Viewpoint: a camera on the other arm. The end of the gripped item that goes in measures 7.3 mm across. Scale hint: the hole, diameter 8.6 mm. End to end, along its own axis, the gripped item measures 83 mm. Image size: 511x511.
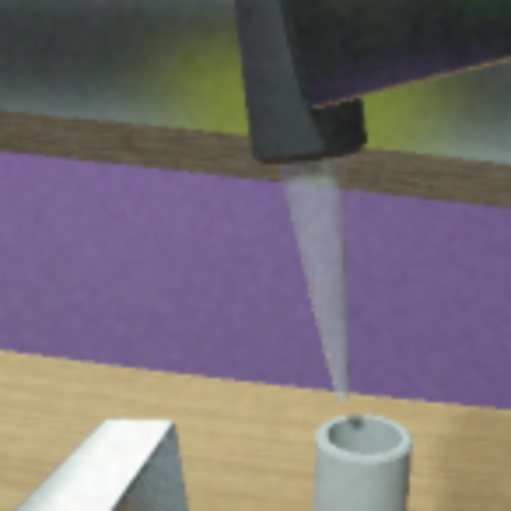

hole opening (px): [364, 435]
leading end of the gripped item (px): [344, 400]
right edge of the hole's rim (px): [402, 438]
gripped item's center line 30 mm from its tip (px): [307, 131]
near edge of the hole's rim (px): [363, 454]
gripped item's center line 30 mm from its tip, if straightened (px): [360, 137]
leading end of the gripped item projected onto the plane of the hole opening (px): [342, 432]
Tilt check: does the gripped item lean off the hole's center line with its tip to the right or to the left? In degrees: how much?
right, 11°
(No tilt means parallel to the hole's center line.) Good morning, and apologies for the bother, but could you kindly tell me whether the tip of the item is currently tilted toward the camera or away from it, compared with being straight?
Toward
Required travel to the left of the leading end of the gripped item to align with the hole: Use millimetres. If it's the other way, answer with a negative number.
-2.5
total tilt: 15°
